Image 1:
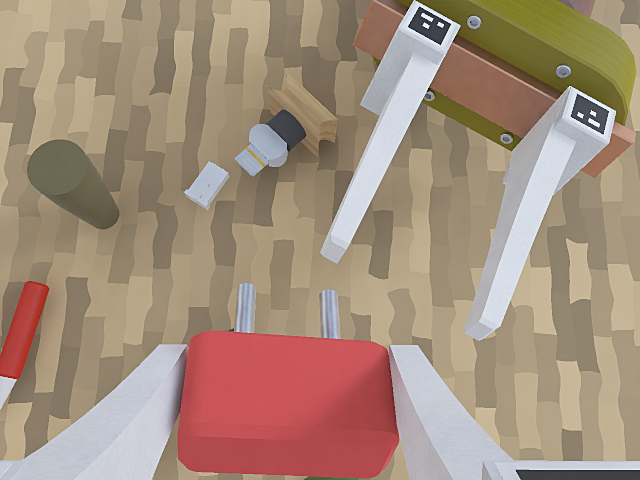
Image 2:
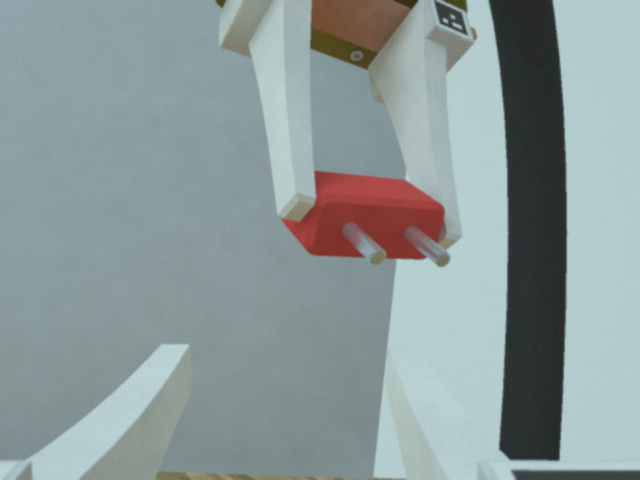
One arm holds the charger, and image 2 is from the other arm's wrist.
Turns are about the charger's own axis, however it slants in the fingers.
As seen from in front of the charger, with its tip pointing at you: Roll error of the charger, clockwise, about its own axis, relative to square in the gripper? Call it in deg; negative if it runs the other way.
-8.9
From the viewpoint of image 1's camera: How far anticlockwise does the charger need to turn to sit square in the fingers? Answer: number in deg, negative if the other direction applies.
8.9
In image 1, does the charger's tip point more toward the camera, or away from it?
Away
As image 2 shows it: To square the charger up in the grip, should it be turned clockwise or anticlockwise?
Clockwise
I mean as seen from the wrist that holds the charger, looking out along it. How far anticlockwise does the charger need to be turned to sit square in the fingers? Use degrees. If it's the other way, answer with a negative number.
8.9
